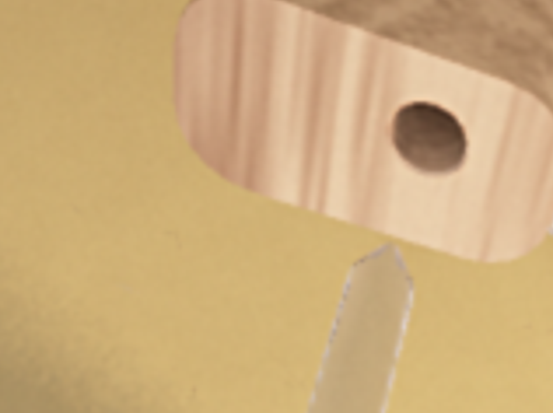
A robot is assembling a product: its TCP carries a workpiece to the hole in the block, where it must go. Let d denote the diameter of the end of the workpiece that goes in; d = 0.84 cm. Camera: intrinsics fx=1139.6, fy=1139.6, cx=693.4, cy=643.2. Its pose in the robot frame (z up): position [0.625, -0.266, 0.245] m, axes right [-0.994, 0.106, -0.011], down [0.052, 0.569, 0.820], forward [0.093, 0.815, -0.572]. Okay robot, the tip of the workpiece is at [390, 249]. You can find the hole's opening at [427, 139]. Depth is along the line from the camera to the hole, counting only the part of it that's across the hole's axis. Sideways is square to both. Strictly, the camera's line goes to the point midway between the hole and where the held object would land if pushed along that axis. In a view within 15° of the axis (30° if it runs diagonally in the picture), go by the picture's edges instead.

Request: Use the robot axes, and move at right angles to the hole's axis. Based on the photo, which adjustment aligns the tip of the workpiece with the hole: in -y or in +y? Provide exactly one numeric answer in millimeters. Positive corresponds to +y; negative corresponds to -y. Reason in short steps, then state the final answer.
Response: Move right ≈ 1.2 mm, along [-0.87, 0.49, 0.00]
Move away from the camera ≈ 3.5 mm, along [0.49, 0.87, 0.00]
y: 1.2 × 0.49 + 3.5 × 0.87 = 3.6 mm
So: 3.6

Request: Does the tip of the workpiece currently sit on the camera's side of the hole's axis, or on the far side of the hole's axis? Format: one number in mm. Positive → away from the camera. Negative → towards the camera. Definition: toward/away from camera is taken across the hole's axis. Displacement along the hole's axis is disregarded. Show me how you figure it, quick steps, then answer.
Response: Leading end at [390, 249], hole at [427, 139]
Gap along the axis ≈ 32.0 mm
Pushed straight in, it lands at [425, 116]
Its miss has a component of 20.7 px towards the camera
Scale that way ≈ 5.86 px/mm
Offset = 20.7 / 5.86 = 3.5 mm
So: -3.5

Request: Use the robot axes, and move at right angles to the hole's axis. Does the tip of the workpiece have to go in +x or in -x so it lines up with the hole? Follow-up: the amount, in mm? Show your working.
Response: Move right ≈ 1.2 mm, along [-0.87, 0.49, 0.00]
Move away from the camera ≈ 3.5 mm, along [0.49, 0.87, 0.00]
x: 1.2 × -0.87 + 3.5 × 0.49 = 0.7 mm
So: +x, 0.7 mm

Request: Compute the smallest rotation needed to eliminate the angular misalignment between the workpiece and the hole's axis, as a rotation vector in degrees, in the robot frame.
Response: [-1, 0, 0]

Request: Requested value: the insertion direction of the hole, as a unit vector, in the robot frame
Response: [0.00, 0.00, -1.00]

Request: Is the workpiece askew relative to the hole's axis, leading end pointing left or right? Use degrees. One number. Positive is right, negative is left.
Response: 0

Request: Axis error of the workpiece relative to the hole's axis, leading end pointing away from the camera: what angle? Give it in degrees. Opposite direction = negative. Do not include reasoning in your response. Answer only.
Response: 1
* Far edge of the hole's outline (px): [419, 171]
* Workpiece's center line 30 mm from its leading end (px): [349, 402]
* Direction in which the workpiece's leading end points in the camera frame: [0.01, -0.81, 0.58]
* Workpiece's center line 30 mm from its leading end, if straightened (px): [349, 405]
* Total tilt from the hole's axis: 1 degree
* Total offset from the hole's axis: 3.7 mm
